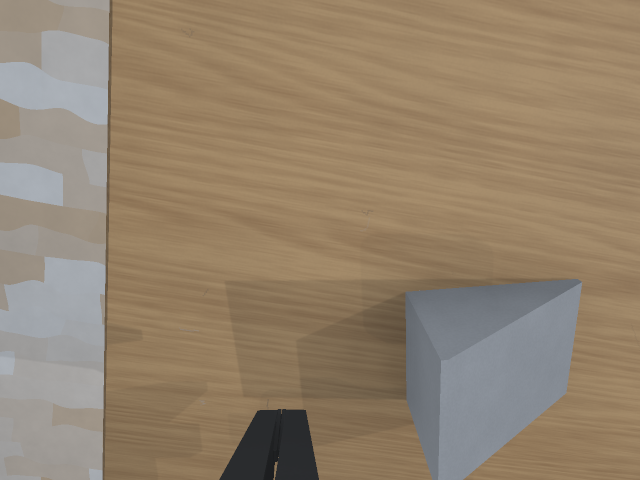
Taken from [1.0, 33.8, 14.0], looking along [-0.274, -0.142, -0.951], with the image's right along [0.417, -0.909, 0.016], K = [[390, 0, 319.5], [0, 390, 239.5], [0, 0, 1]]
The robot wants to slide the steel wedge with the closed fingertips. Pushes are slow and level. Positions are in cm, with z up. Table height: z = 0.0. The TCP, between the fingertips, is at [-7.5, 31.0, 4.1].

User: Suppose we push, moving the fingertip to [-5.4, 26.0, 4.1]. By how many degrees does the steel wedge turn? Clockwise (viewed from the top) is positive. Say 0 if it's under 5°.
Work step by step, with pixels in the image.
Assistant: The push goes from [282, 414] to [455, 418].
In the image, it goes mostly right.
The center of mass is at [478, 367]. Projected to the push's height, it's at [511, 417].
The push's line passes through the center of mass.
Pushing right, through the center of mass, slides it with almost no turn.
Answer: 0

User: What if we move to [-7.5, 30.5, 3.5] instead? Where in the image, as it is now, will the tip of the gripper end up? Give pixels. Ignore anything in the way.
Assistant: [299, 407]

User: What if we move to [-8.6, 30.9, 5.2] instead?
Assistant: [268, 473]
